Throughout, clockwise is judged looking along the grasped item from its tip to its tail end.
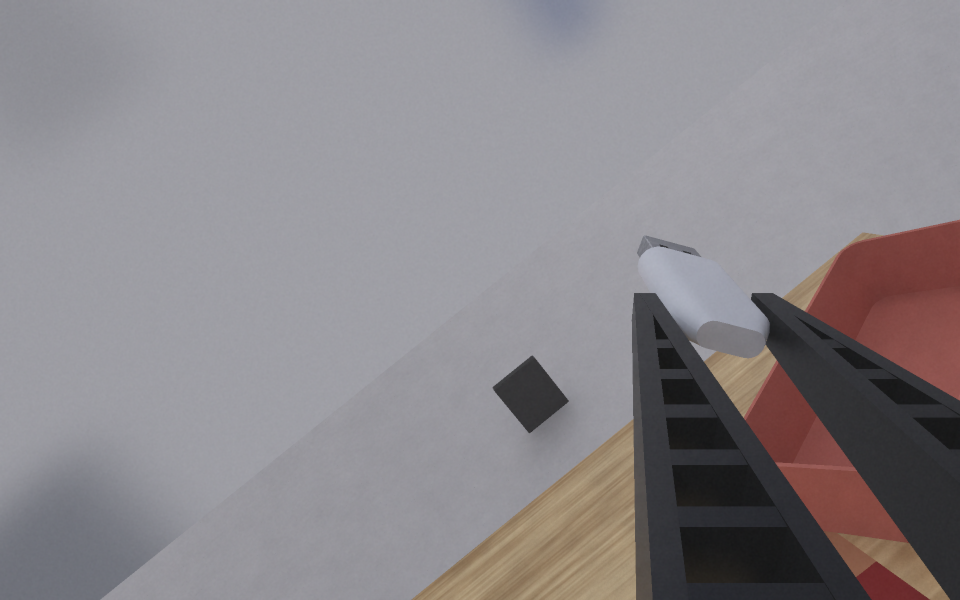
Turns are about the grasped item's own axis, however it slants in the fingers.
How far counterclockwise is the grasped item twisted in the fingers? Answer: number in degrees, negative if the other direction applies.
15

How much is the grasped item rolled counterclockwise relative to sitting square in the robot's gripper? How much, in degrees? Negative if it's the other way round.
15
